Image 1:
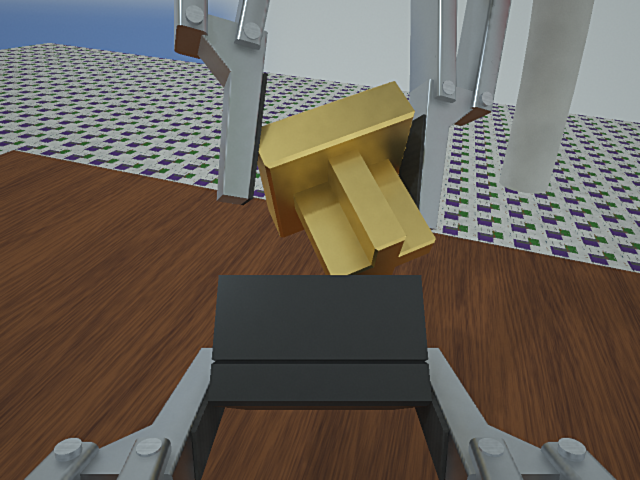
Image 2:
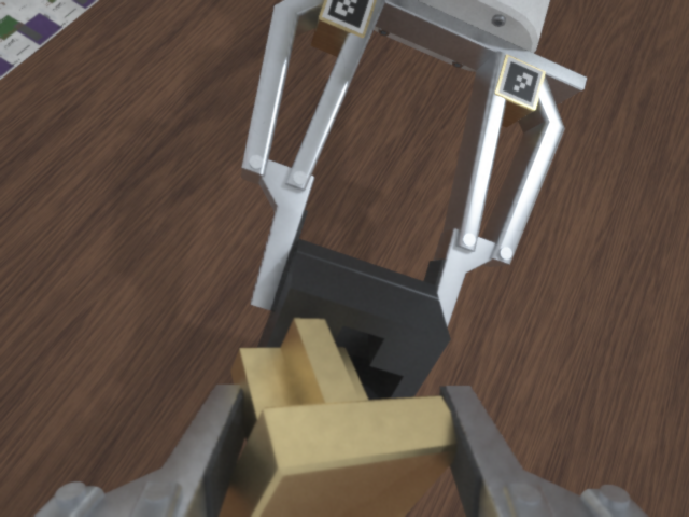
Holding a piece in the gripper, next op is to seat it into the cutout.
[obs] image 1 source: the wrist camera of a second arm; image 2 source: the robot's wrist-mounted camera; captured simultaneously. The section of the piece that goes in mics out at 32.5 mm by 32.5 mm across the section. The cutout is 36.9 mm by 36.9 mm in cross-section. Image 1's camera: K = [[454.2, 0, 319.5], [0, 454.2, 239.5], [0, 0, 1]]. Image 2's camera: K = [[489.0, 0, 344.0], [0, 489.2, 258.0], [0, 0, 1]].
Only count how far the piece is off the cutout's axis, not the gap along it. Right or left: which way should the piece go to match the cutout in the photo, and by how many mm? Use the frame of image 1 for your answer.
Left, 19.6 mm
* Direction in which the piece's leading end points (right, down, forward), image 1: [0.39, 0.83, -0.40]
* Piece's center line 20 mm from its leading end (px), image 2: [309, 416]
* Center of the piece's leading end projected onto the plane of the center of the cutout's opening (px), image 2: [292, 339]
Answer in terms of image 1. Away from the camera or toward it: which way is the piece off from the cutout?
toward
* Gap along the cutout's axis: 7.8 mm
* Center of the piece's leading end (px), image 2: [289, 356]
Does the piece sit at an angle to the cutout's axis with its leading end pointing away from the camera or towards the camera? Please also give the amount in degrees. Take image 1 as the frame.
Towards, 2 degrees
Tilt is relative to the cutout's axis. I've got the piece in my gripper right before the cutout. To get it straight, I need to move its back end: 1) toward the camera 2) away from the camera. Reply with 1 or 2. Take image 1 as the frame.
1
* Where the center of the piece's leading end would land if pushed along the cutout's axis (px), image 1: [386, 293]
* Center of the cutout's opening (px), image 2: [341, 375]
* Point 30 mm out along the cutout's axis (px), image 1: [320, 210]
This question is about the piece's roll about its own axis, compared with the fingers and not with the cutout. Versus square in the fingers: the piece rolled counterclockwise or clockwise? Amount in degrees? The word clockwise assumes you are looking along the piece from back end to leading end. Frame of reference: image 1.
Clockwise, 23 degrees
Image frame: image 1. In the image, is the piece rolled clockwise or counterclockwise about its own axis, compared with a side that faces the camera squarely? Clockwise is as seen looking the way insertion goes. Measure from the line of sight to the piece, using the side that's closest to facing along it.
Counterclockwise
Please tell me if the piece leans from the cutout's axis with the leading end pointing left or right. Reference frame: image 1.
Right
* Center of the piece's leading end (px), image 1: [384, 267]
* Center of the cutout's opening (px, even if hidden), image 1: [320, 299]
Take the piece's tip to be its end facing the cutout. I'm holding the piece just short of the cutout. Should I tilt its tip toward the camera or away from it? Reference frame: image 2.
Away from the camera.
